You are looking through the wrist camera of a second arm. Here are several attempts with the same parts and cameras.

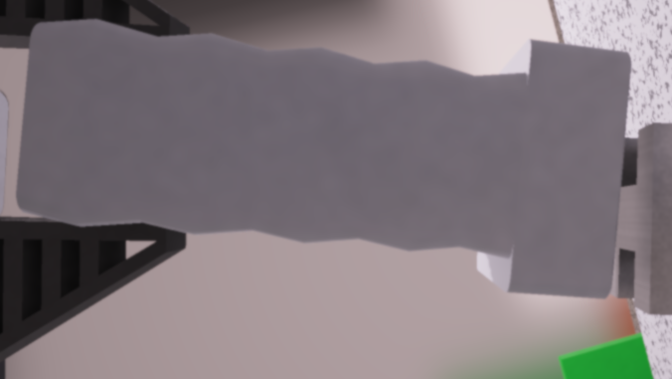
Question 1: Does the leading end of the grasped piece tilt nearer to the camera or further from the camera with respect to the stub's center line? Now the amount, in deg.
further, 6°
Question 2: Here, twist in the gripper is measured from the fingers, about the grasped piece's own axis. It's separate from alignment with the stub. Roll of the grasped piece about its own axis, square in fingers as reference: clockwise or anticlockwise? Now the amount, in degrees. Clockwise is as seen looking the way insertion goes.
anticlockwise, 1°
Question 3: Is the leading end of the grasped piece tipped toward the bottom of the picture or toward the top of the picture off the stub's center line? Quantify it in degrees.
down, 4°
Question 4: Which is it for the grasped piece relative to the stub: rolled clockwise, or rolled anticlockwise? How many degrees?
clockwise, 1°
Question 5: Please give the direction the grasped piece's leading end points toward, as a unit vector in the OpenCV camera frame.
[0.98, 0.09, 0.16]
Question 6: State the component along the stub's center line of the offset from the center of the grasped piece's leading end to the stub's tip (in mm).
6.2 mm

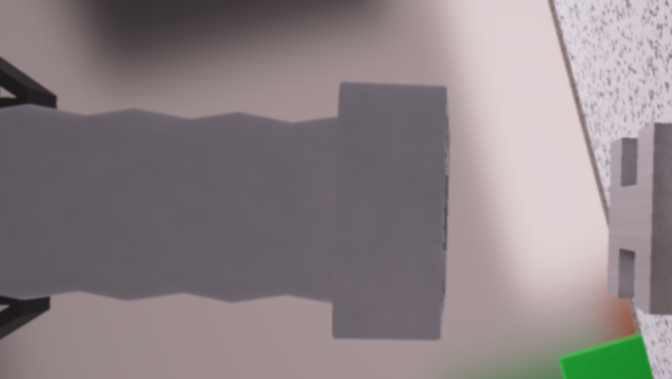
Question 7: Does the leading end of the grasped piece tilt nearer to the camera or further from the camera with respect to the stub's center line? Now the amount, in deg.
0°
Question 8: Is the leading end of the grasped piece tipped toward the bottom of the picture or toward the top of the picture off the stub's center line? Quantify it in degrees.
0°
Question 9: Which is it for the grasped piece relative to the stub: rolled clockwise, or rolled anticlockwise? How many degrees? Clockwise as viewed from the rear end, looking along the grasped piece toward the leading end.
0°
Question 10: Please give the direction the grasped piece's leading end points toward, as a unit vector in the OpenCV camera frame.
[1.00, 0.03, 0.06]
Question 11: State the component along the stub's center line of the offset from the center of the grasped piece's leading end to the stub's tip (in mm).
26.9 mm

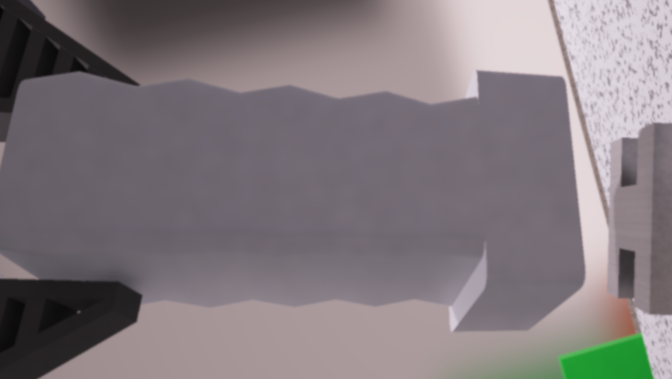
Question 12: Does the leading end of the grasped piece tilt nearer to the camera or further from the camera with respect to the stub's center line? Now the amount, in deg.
further, 9°
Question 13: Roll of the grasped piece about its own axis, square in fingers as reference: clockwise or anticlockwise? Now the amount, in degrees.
0°
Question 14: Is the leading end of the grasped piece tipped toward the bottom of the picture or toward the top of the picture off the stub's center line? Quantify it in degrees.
0°
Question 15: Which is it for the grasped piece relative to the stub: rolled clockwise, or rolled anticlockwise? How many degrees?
anticlockwise, 21°
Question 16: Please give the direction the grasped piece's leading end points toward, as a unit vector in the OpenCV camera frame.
[0.98, 0.03, 0.22]
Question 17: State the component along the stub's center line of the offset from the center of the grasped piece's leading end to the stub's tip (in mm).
11.5 mm

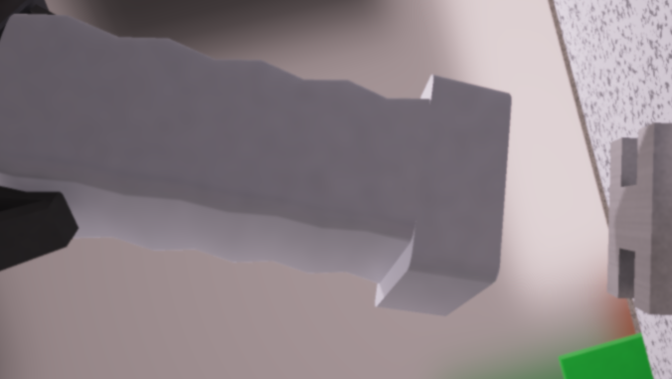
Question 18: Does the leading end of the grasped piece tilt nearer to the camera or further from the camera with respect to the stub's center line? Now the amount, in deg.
further, 13°
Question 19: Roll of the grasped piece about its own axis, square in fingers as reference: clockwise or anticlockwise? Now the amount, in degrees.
clockwise, 28°
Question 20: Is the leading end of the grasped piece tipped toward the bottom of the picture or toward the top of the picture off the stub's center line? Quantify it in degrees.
down, 9°
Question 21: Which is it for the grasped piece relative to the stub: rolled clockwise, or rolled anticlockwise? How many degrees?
anticlockwise, 20°
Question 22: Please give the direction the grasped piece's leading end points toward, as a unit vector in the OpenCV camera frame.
[0.94, 0.18, 0.28]
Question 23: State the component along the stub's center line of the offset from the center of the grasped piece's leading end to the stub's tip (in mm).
22.0 mm

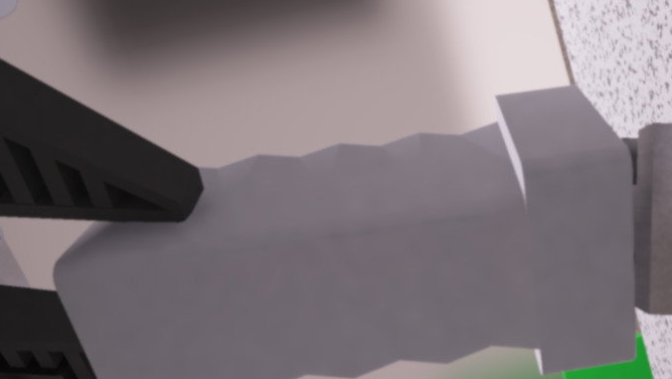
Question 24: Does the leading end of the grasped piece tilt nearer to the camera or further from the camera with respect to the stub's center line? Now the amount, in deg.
0°
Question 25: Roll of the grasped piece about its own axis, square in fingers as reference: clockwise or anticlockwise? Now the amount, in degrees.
anticlockwise, 18°
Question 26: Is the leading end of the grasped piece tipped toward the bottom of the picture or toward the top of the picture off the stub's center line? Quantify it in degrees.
up, 10°
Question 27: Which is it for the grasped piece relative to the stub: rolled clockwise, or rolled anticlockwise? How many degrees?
clockwise, 26°
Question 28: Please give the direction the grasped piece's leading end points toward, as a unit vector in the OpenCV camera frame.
[0.99, -0.14, 0.06]
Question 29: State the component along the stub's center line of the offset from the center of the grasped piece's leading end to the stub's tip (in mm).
3.6 mm

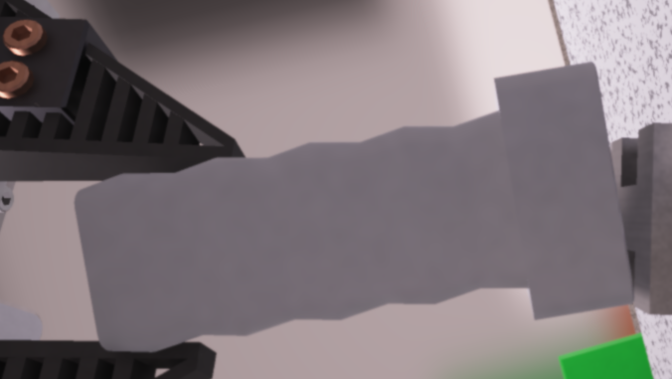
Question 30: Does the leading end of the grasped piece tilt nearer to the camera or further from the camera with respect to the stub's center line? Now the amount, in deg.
nearer, 4°
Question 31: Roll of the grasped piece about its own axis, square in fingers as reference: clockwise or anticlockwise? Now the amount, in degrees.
clockwise, 25°
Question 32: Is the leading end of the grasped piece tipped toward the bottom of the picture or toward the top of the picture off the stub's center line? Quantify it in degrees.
up, 11°
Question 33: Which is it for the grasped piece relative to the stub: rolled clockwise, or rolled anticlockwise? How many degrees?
clockwise, 1°
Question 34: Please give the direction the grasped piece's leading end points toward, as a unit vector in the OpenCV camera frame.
[0.99, -0.17, -0.01]
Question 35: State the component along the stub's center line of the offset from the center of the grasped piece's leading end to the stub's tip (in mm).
4.2 mm

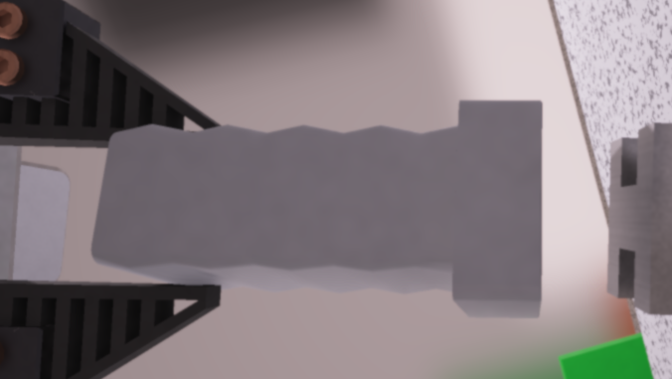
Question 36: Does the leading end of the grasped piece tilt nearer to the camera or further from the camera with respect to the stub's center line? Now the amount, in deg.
nearer, 6°
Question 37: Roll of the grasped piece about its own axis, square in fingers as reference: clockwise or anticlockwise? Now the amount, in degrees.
anticlockwise, 11°
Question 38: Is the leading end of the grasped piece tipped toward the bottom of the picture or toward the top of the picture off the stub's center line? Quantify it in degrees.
up, 1°
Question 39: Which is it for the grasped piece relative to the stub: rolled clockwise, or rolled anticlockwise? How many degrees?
anticlockwise, 14°
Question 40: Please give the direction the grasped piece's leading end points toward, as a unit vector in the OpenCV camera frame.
[1.00, 0.01, -0.04]
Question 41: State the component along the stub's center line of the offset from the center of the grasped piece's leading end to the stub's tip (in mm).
10.8 mm
